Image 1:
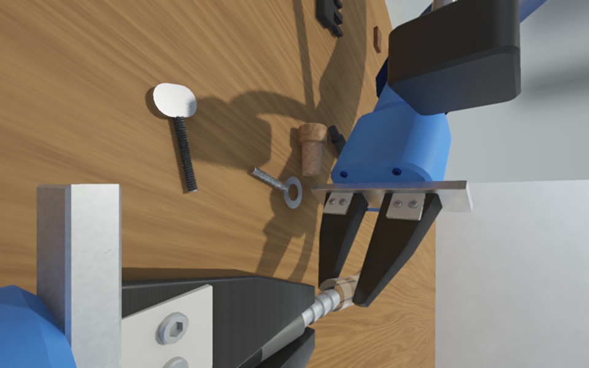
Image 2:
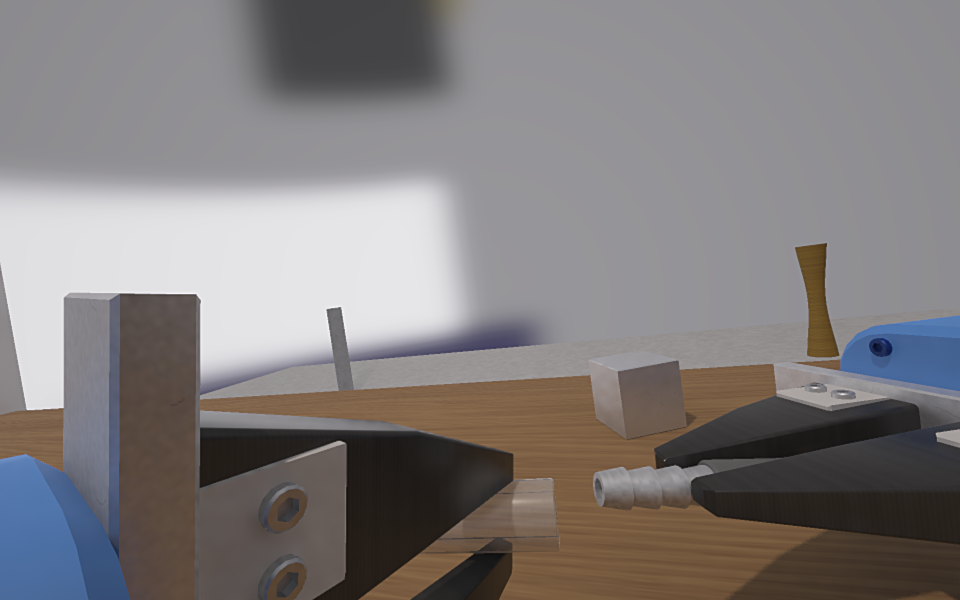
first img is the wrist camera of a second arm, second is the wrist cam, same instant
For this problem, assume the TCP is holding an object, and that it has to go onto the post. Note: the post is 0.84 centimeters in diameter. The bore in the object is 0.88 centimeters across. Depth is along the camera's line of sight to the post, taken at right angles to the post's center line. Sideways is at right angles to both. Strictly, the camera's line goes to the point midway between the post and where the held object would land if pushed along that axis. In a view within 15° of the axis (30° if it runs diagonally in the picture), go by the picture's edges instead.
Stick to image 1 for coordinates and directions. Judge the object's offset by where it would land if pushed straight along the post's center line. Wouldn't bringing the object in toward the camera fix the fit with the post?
Yes

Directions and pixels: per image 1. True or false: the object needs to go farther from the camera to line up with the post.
False

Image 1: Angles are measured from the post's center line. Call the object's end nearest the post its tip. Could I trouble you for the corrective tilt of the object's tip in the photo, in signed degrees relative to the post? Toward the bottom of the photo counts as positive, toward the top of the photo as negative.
+6°

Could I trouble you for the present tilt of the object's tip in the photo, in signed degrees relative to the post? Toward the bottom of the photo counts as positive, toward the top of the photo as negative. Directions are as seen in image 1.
-6°

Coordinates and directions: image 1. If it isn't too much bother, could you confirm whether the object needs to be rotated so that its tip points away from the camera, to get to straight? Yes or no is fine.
Yes
